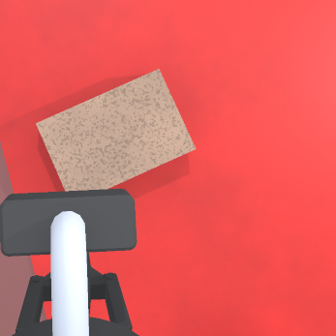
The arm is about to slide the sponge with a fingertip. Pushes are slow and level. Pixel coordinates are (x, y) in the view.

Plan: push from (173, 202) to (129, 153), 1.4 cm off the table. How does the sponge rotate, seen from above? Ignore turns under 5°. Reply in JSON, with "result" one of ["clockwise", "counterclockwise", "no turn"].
{"result": "no turn"}
